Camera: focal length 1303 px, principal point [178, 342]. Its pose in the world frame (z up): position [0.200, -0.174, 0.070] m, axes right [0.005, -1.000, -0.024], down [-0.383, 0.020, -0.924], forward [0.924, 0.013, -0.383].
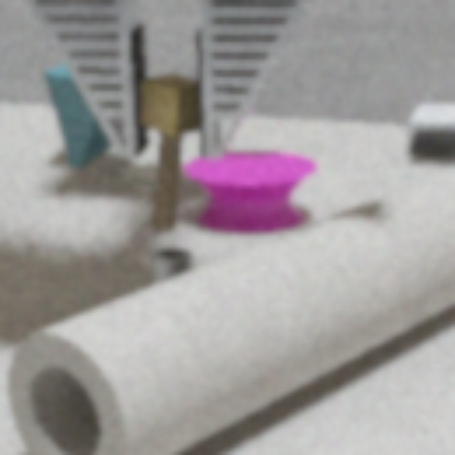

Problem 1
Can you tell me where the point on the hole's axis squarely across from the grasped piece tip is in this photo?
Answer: [171, 232]
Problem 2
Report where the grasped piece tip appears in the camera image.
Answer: [163, 230]
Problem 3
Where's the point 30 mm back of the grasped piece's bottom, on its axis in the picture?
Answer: [174, 95]
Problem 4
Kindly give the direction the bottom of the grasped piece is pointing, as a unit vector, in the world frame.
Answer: [0.02, 0.10, -0.99]
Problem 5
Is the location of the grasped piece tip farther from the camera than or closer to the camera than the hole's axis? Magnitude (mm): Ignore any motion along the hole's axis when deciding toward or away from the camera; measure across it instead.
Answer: Hard to tell from this view: probably between 3.0 mm closer and 8.0 mm farther. A closer look or another angle would help.
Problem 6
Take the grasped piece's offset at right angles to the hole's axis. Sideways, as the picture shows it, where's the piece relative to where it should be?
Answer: Too far left
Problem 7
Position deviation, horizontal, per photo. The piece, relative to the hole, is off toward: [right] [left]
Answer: Left
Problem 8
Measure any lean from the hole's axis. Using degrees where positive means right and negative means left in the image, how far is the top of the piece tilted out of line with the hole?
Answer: 6°
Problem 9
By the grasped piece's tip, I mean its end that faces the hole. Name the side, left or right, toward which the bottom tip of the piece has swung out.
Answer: left
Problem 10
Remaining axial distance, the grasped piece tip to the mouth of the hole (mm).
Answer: 4.9 mm
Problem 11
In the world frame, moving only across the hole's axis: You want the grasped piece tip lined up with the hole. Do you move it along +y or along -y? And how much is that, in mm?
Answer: -y, 1.7 mm
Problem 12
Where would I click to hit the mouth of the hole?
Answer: [171, 254]
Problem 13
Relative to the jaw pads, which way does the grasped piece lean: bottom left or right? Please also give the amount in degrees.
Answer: Left, 6°
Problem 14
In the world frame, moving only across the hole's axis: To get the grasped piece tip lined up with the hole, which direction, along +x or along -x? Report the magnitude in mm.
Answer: Can't tell exactly from this view: somewhere between 10.0 mm -x and 1.0 mm +x. A closer look or another angle would help.
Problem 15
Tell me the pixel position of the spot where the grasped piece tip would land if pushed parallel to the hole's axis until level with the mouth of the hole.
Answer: [164, 251]
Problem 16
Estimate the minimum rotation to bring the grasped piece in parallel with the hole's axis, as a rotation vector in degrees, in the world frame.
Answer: [-6, 1, 0]
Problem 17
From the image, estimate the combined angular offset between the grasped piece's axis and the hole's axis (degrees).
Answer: 6°
